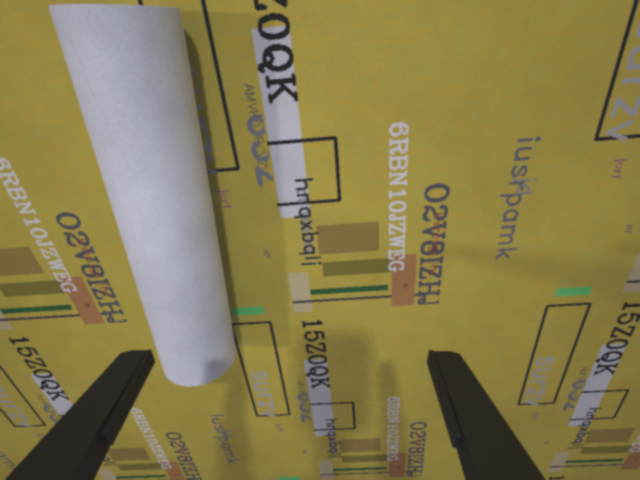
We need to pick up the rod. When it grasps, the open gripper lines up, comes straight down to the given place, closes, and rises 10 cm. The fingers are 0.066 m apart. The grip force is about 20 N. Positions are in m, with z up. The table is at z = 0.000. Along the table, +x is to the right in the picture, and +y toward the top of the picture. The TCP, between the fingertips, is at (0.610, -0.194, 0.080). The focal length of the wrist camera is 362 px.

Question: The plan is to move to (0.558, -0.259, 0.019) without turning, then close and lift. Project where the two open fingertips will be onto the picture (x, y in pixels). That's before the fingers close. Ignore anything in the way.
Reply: (127, 351) and (265, 351)

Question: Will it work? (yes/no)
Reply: yes

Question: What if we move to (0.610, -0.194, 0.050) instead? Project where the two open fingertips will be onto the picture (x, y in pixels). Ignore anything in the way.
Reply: (193, 281) and (404, 281)

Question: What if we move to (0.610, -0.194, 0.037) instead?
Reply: (204, 258) and (396, 258)
